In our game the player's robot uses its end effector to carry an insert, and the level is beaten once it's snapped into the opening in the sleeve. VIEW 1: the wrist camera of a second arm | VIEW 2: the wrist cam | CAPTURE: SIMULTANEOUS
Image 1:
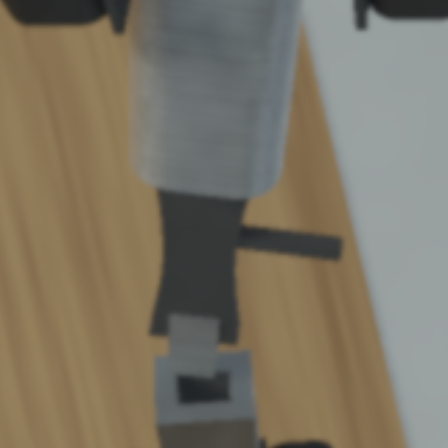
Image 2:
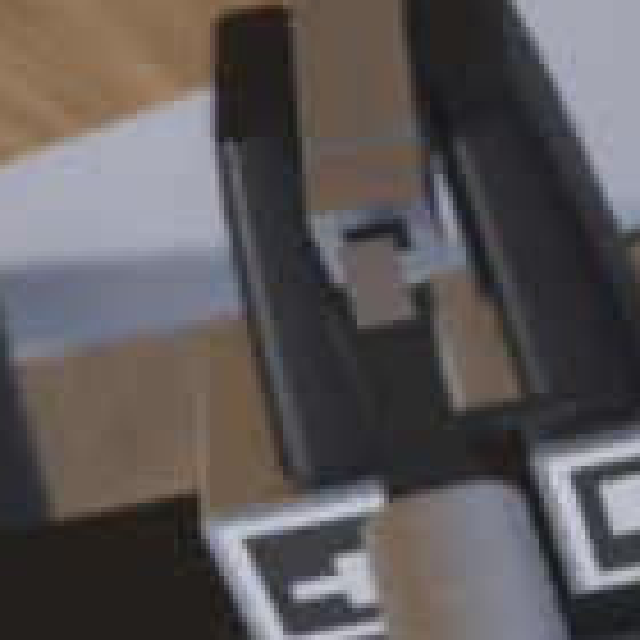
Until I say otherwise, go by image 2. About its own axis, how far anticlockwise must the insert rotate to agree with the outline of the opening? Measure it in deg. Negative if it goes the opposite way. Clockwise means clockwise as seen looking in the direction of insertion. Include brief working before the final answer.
Across its tip, its midline runs from x=338, y=259 to x=394, y=248
Matched to the opening, that would run from x=339, y=262 to x=393, y=245
So it's rolled about 8° clockwise
Final answer: 8
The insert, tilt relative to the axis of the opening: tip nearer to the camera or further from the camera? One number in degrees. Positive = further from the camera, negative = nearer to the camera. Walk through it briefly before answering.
If it were straight, the insert would be seen about 45° from end-on
It's seen about 44° from end-on
Its back end leans 45 - 44 = 1° nearer to the camera, so its tip points further from the camera
Final answer: 1
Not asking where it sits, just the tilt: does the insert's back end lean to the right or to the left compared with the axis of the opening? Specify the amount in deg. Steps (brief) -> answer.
Tip at x=366, y=254
30 mm back along its center line: x=467, y=606
If it were straight, that would be at x=403, y=623
The difference has a component of 65.9 px to the right
At about 17.55 px/mm, that's 65.9 / 17.55 = 3.8 mm
Its back end leans asin(3.8 / 30) = 7° that way, so its tip points to the left
Final answer: right, 7°
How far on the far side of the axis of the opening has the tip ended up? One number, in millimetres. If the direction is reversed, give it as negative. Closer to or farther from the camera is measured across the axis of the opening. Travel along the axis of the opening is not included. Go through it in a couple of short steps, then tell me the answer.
Image 2: tip at x=366, y=254, opening at x=378, y=241
Image 1: tip at x=192, y=363, opening at x=203, y=386
Let g be the gap along the axis, d the offset away from image 2's camera, and s the offset to the right in image 2
s ≈ -0.8 mm
In image 2 it looks 0.8 mm out along the axis: 0.7 g + 0.72 d = 0.8
In image 1 it looks 1.9 mm out along the axis: 0.55 g - 0.8 d - 0.24 s = 1.9
Solving: g = 2.0 mm, d = -0.8 mm
Final answer: -0.8
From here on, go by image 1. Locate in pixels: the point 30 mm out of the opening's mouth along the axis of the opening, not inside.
x=161, y=120
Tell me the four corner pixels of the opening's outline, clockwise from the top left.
x=176, y=373, x=228, y=369, x=230, y=400, x=177, y=404
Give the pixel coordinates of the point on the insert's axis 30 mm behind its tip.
x=210, y=86
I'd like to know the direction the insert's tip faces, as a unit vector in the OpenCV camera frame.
[-0.15, 0.52, 0.84]
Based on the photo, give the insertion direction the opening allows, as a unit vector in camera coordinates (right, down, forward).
[-0.02, 0.51, 0.86]
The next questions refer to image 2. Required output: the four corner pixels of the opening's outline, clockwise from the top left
x=340, y=231, x=403, y=218, x=415, y=250, x=353, y=262
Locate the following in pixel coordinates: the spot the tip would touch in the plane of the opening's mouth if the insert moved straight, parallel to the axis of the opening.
x=364, y=232
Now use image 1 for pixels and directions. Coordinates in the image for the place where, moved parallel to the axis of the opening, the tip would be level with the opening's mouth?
x=194, y=377
